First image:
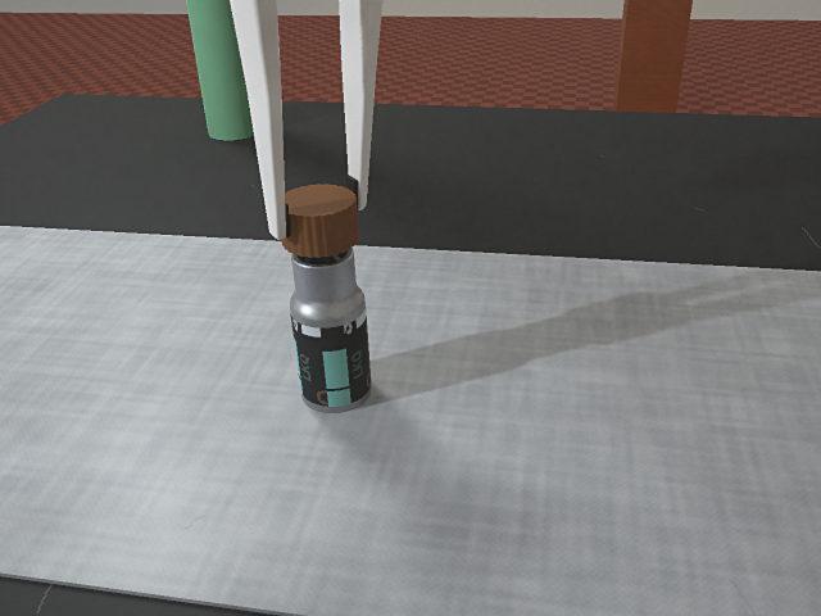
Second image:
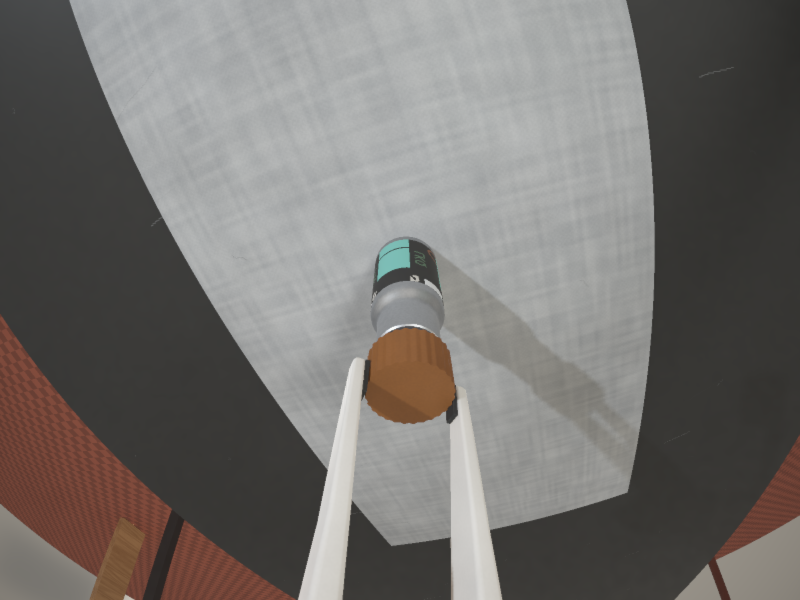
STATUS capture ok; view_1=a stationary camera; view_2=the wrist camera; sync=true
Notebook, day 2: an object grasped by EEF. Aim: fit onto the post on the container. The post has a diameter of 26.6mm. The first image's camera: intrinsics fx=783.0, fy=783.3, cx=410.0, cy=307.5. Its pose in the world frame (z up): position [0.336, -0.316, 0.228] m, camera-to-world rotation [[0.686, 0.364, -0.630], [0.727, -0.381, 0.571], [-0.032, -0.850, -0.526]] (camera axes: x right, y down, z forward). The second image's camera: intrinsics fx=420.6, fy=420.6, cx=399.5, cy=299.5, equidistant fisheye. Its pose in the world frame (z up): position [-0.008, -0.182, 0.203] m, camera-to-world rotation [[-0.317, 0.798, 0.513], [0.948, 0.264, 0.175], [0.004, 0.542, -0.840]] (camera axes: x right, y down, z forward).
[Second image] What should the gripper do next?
It's lined up and straight, so guide it straight on.
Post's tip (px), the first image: x=322, y=252
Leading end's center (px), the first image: x=320, y=239
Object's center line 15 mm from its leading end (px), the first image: x=317, y=206
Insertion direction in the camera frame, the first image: [0.03, 0.85, 0.53]
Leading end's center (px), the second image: x=409, y=361
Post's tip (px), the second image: x=408, y=351
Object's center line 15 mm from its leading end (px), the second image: x=409, y=388
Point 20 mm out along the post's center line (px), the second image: x=409, y=386
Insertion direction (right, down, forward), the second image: [0.00, -0.54, 0.84]
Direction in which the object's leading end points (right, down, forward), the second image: [0.00, -0.54, 0.84]
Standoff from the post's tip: 6.1 mm
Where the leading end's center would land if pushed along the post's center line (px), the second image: x=408, y=351
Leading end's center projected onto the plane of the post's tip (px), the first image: x=322, y=252
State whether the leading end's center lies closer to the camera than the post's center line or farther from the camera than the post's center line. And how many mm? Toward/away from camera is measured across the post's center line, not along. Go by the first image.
Farther, 0.1 mm
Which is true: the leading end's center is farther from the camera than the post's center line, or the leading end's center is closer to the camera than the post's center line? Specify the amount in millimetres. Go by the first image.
Farther, 0.1 mm
